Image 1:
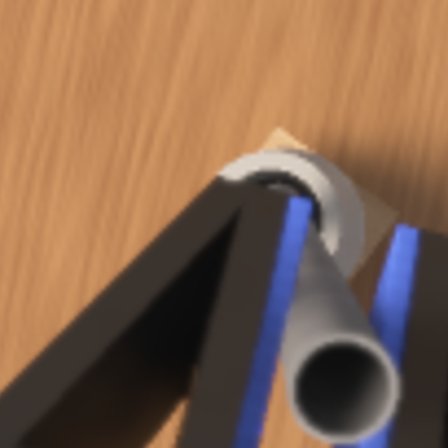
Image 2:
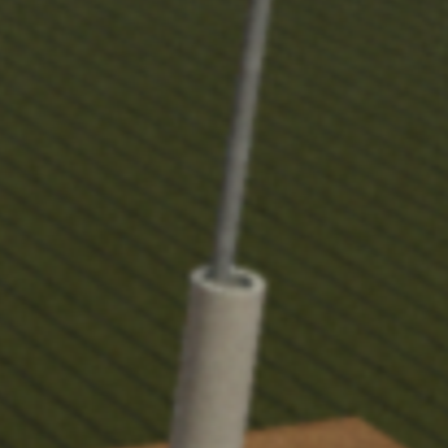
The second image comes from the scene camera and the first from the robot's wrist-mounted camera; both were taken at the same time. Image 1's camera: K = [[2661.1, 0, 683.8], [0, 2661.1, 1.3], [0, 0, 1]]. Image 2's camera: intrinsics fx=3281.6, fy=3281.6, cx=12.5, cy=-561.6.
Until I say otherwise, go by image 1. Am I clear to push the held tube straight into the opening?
Not yet. Tilt the held tube's tail end 2.2° left and 3.4° toward the top of the picture, pivoting on its tip. Then guide it straight in.
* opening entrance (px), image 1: [269, 221]
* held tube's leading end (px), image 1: [278, 204]
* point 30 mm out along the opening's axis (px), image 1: [260, 218]
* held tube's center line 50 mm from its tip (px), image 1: [287, 229]
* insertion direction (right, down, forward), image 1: [-0.13, 0.09, 0.99]
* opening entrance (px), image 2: [228, 280]
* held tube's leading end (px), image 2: [219, 278]
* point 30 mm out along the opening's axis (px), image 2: [248, 132]
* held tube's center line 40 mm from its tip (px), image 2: [248, 77]
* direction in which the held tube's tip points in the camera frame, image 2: [-0.14, 0.99, 0.03]
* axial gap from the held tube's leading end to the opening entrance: 0.3 mm
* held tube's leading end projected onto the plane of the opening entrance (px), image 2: [219, 279]
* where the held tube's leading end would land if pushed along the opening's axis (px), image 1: [278, 204]

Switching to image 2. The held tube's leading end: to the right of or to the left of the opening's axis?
left

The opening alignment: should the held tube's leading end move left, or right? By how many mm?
right, 1.8 mm
